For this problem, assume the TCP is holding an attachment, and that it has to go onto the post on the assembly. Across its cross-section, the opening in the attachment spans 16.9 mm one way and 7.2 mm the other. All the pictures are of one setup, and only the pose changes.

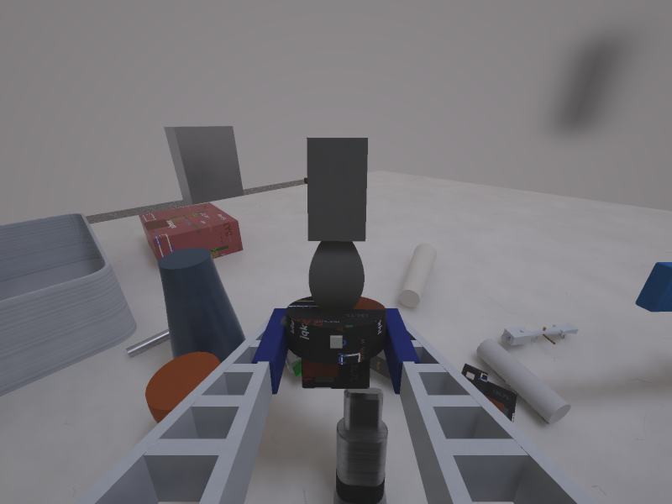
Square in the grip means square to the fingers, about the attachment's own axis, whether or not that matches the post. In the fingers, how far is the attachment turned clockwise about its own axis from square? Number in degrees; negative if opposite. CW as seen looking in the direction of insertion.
0.0
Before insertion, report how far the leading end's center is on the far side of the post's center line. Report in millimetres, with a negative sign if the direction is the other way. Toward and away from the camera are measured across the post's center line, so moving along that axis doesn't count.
-4.4
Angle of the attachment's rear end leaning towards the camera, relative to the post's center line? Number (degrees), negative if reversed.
-7.7
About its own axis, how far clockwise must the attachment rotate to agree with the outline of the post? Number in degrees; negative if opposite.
3.6
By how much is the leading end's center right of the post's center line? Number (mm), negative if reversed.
-10.8
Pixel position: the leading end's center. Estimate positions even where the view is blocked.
(335, 376)
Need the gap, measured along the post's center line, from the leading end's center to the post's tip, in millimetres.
9.9 mm

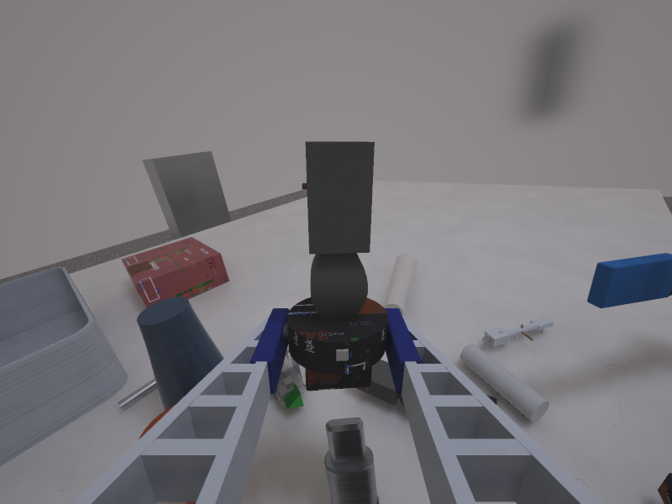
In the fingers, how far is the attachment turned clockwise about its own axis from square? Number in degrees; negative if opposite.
-4.9
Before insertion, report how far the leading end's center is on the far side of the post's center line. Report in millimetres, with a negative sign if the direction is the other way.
-2.0
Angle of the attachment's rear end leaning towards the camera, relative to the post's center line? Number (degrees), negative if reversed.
3.6
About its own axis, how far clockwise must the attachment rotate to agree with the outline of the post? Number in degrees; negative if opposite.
4.9
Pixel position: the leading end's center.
(337, 375)
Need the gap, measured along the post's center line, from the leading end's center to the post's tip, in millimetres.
24.9 mm

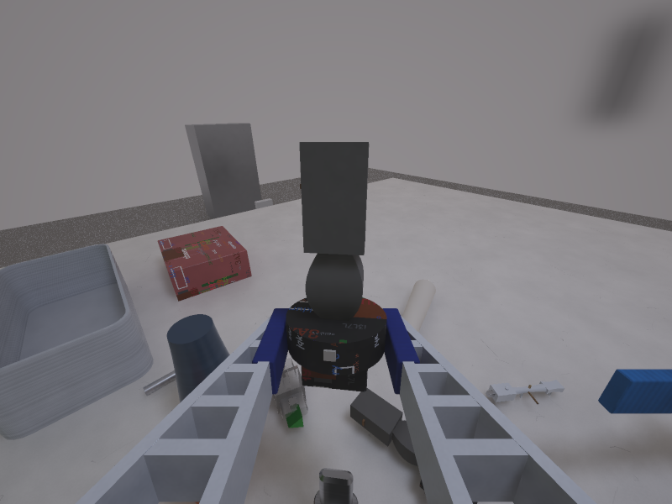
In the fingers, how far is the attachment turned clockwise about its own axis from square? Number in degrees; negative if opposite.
7.1
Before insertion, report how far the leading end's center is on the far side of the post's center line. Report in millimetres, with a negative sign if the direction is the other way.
-0.3
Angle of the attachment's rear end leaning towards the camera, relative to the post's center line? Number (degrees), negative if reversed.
0.3
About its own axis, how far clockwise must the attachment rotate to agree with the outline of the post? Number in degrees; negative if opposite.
0.0
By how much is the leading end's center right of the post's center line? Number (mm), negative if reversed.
-0.1
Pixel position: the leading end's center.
(335, 374)
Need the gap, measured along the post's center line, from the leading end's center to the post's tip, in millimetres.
56.9 mm

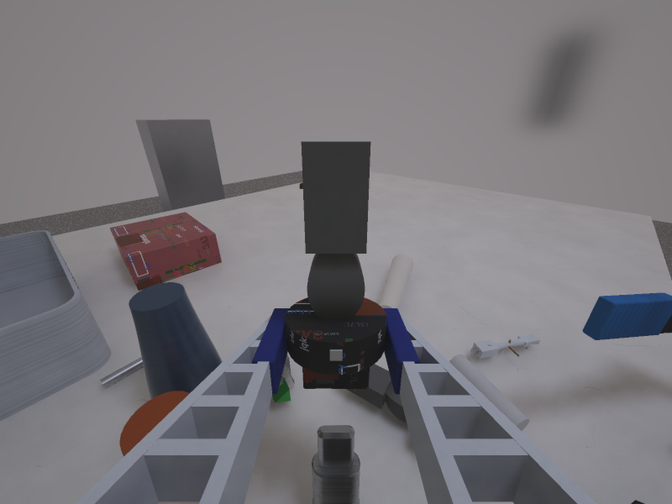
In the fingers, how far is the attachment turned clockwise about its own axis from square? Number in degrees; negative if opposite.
0.0
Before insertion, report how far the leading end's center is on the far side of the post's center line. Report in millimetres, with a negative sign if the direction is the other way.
0.0
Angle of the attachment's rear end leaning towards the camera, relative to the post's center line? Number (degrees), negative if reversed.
0.0
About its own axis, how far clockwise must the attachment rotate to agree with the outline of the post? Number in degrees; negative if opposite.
0.0
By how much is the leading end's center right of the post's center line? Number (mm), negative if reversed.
0.0
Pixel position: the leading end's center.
(336, 375)
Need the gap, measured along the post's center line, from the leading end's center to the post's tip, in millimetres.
28.3 mm

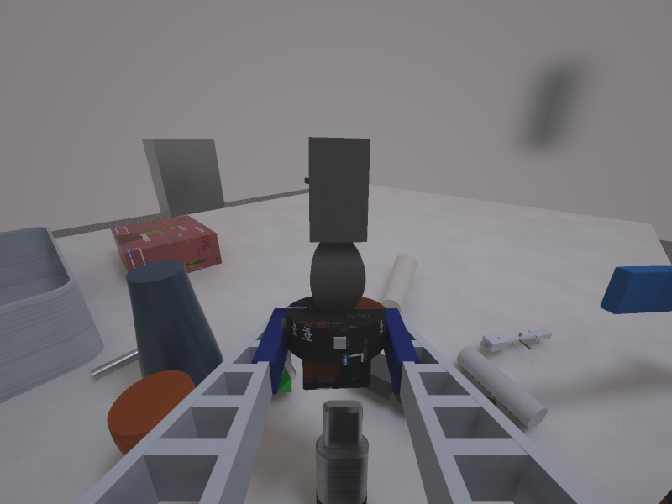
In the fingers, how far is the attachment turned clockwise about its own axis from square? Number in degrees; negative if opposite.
-4.0
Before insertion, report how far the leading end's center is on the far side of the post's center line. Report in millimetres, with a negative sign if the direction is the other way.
-0.2
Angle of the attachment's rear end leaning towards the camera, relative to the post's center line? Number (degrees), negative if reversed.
-4.3
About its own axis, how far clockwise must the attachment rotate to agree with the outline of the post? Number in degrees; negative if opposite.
4.0
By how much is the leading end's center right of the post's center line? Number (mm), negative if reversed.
-2.8
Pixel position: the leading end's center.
(335, 376)
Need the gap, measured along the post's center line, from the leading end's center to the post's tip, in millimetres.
12.3 mm

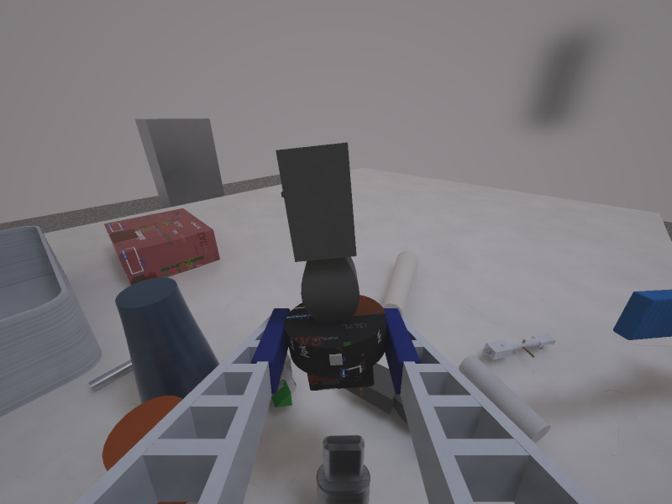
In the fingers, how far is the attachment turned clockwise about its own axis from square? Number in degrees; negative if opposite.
-0.2
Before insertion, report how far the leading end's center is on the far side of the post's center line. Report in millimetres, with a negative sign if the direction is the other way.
10.9
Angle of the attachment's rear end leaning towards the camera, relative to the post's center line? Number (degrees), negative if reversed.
3.4
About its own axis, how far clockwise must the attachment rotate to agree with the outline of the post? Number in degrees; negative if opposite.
0.0
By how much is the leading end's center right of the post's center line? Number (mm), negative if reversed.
-1.1
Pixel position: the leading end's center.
(341, 373)
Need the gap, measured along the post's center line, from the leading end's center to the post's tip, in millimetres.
20.4 mm

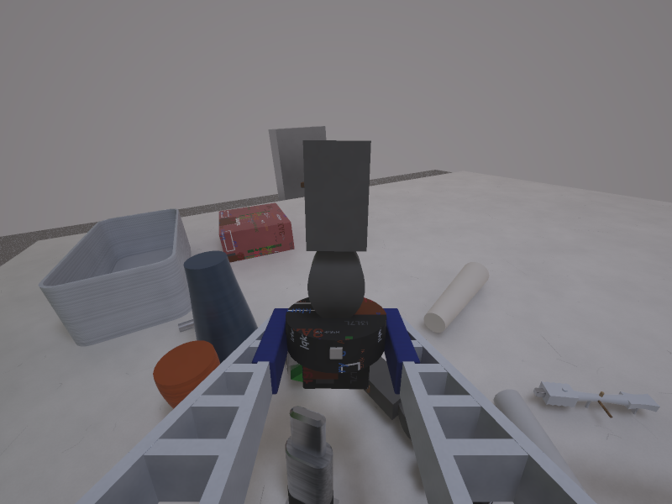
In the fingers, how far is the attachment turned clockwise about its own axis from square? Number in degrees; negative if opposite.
0.0
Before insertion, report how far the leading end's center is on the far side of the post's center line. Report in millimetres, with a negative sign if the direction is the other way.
-0.9
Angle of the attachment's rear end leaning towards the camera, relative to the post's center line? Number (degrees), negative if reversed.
-0.7
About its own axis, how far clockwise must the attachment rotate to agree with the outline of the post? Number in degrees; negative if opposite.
21.8
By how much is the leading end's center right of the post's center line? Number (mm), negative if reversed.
11.5
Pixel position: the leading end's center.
(335, 375)
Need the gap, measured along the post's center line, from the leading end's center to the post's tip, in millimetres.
19.0 mm

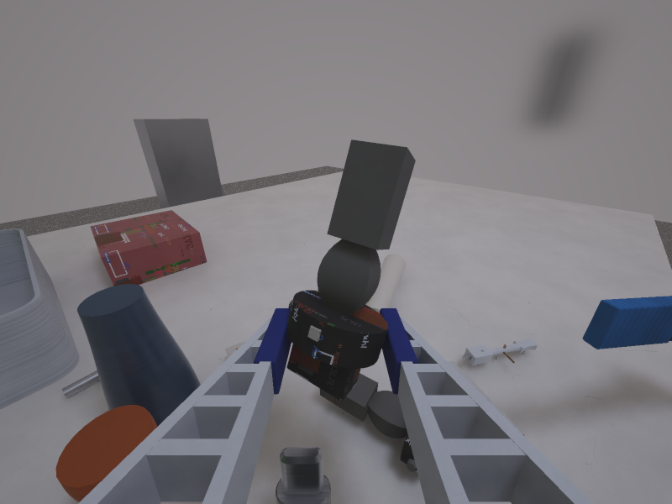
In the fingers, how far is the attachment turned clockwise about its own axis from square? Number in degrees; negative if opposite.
27.2
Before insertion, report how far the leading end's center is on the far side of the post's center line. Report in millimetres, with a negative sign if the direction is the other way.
9.2
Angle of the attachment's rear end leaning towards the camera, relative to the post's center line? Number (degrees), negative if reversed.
-7.5
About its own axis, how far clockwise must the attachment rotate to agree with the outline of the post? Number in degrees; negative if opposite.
-28.4
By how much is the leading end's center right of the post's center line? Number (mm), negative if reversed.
8.7
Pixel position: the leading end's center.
(321, 375)
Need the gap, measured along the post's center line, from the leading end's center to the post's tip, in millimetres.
25.5 mm
